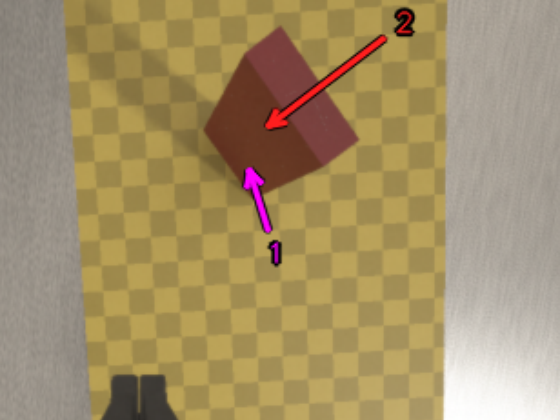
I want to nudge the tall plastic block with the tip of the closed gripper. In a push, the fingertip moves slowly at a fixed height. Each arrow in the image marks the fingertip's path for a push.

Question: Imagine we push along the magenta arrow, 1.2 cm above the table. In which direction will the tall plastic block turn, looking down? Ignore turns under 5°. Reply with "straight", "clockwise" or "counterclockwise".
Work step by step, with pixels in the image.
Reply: The push goes from [268, 229] to [249, 170].
In the image, it goes mostly up.
The center of mass is at [263, 134]. Projected to the push's height, it's at [243, 152].
The push's line passes through the center of mass.
Pushing up, through the center of mass, slides it with almost no turn.
Answer: straight
